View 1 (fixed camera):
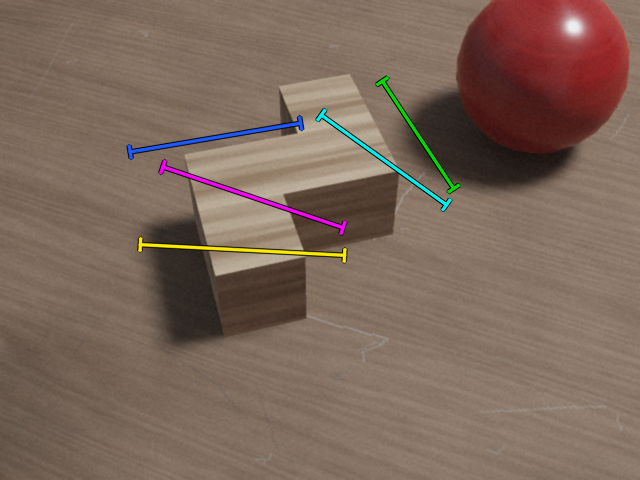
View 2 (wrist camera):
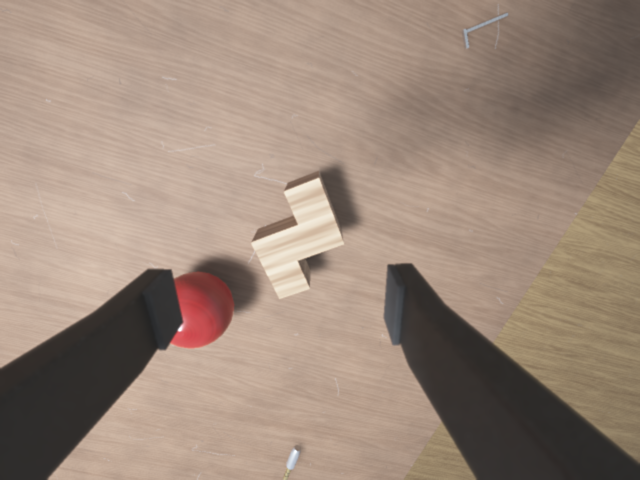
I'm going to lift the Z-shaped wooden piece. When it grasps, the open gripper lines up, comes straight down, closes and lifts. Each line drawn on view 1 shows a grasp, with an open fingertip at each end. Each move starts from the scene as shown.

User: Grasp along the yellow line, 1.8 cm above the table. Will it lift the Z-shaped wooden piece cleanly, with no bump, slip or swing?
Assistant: Yes.

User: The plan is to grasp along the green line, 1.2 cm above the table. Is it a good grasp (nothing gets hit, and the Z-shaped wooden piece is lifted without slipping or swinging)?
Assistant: No.

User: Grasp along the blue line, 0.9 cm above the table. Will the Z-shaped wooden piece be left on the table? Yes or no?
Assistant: Yes
